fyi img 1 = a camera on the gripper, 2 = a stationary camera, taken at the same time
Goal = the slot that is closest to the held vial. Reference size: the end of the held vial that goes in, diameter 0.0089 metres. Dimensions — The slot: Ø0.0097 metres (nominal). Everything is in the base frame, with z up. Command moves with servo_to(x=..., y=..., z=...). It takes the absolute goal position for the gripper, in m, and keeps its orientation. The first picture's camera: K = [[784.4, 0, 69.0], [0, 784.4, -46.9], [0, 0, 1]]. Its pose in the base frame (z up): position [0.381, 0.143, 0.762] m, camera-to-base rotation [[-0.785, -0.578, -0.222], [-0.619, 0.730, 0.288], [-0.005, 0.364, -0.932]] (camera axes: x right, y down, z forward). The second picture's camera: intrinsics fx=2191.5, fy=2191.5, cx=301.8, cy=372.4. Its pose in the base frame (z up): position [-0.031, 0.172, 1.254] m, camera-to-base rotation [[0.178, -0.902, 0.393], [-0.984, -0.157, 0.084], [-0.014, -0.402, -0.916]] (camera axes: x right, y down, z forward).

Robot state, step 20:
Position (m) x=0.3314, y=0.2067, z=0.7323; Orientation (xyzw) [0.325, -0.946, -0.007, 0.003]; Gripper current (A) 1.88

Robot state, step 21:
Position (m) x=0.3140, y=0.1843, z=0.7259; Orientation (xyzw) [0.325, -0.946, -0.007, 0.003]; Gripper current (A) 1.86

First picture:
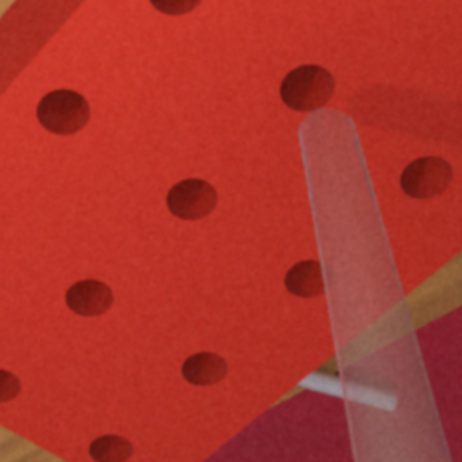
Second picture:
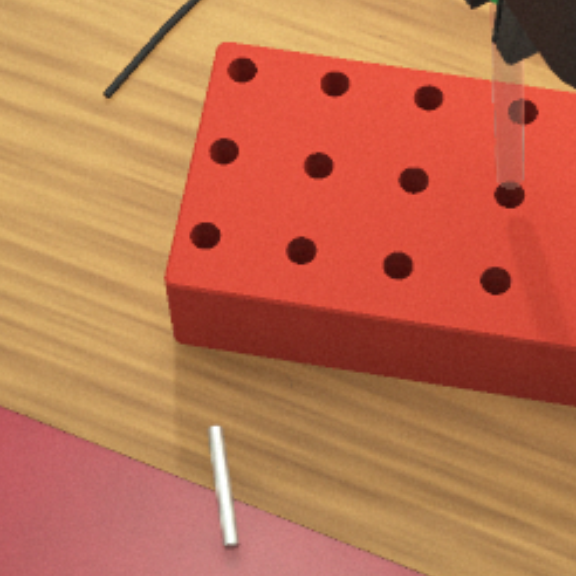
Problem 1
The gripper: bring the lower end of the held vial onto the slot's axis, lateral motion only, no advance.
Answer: servo_to(x=0.3145, y=0.1837, z=0.7259)

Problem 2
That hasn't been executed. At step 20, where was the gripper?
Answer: x=0.3314, y=0.2067, z=0.7323
